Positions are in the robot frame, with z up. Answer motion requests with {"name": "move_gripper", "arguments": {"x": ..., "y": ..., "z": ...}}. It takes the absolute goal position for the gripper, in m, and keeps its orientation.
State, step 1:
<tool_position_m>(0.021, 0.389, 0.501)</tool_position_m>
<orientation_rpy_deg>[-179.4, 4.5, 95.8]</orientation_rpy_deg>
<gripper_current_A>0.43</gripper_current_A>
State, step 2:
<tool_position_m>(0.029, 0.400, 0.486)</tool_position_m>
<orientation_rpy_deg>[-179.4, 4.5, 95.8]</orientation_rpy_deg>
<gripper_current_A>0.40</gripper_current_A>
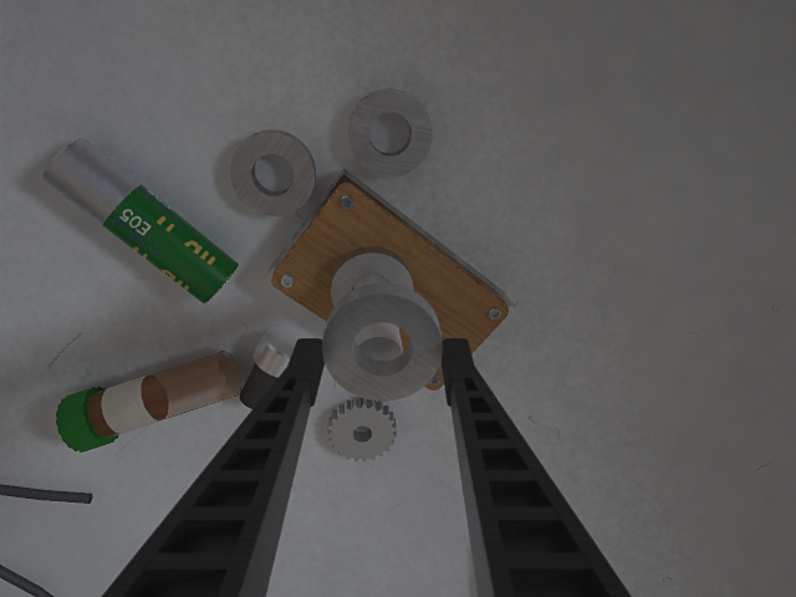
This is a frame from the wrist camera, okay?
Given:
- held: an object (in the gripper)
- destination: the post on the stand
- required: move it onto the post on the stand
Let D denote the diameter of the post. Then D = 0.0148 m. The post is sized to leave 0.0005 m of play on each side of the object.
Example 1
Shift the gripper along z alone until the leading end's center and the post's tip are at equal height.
{"name": "move_gripper", "arguments": {"x": 0.029, "y": 0.400, "z": 0.480}}

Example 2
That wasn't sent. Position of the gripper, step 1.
(0.021, 0.389, 0.501)

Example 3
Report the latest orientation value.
[-179.4, 4.5, 95.8]
